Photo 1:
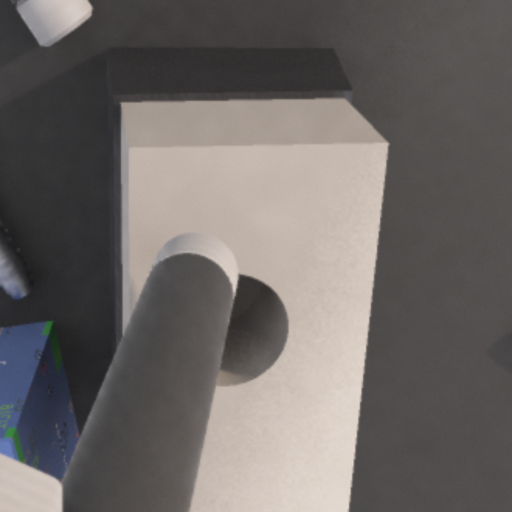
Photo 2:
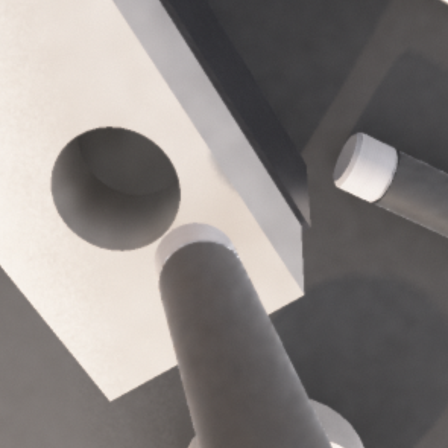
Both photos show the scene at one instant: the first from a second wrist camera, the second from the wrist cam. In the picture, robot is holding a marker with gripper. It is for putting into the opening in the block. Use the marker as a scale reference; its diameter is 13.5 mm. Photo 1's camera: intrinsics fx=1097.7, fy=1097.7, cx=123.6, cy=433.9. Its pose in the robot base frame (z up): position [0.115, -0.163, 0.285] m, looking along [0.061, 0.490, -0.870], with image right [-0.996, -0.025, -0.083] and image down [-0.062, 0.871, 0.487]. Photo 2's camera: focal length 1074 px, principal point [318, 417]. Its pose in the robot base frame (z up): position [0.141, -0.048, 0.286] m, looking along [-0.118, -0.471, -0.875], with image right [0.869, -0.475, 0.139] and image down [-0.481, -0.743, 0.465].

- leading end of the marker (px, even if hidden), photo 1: [196, 271]
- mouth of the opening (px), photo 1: [227, 331]
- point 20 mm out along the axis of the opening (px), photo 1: [243, 383]
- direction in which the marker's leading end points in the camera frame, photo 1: [0.16, -0.47, 0.87]
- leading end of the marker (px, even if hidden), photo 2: [195, 262]
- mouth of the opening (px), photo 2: [116, 190]
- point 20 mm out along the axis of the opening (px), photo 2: [98, 238]
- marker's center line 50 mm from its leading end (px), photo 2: [243, 392]
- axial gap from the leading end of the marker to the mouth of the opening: 9 mm
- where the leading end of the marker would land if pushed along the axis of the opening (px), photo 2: [198, 241]
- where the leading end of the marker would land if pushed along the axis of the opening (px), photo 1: [190, 253]
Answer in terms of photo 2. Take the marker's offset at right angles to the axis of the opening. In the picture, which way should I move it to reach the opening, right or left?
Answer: left
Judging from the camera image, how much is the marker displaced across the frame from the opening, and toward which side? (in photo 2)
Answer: 15 mm toward the right
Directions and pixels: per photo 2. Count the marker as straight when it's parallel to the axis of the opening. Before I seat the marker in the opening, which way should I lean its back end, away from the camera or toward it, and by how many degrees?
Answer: Away from the camera, by 8 degrees.
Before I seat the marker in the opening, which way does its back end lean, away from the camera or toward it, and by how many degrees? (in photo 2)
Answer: Toward the camera, by 8 degrees.
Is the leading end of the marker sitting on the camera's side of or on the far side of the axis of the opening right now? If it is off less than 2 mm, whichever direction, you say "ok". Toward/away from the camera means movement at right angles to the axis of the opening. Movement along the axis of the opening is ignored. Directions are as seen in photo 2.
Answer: far side
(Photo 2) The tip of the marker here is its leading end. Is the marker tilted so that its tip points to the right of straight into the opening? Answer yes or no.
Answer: no
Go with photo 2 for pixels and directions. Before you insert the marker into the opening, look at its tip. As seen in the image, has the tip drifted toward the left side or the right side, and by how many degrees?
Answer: The left side, 9 degrees
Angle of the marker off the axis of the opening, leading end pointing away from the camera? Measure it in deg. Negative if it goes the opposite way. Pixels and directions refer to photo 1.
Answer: 4
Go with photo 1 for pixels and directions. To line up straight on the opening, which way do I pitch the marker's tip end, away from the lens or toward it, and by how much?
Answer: Toward the lens, 4°
